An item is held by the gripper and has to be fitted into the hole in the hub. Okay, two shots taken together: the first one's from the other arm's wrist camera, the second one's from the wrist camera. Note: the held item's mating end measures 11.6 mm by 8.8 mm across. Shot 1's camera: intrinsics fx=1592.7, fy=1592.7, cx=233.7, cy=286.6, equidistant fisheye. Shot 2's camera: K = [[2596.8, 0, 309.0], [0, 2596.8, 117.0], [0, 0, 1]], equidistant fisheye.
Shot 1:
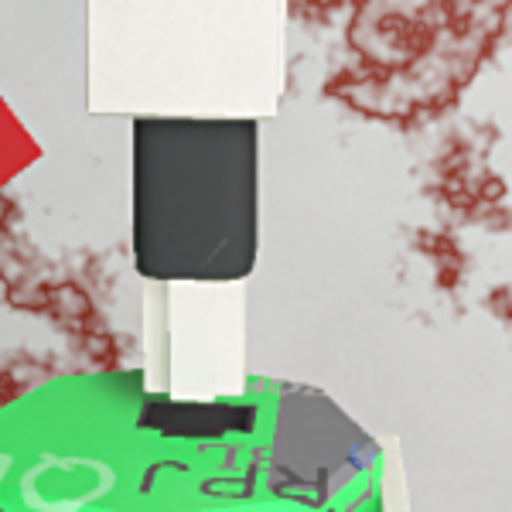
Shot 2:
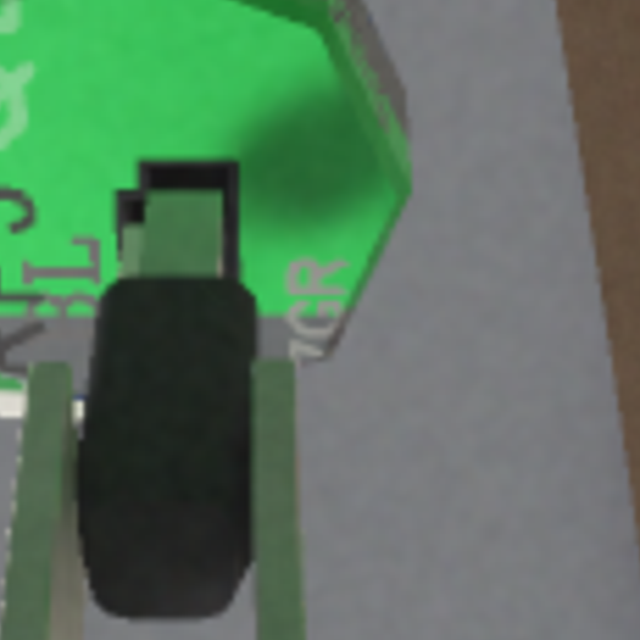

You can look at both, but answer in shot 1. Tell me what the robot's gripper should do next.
It's lined up and straight, so slide it straight in.
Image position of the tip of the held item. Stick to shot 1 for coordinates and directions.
x=196, y=385
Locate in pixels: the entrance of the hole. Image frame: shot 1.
x=197, y=416
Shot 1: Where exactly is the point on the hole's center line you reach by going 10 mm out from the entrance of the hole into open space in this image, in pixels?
x=197, y=338
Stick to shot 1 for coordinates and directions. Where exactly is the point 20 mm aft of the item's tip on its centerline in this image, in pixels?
x=196, y=223
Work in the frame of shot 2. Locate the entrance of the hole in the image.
x=189, y=225
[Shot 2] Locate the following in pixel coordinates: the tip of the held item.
x=187, y=248
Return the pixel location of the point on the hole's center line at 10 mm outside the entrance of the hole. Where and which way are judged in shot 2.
x=184, y=284
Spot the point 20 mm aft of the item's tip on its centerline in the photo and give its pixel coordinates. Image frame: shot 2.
x=176, y=374
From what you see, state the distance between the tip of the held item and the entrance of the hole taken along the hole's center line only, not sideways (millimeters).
4.0
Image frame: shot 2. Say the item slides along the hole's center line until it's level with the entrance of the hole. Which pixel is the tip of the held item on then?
x=189, y=225
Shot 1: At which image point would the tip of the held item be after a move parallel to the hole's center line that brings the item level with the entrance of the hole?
x=196, y=416
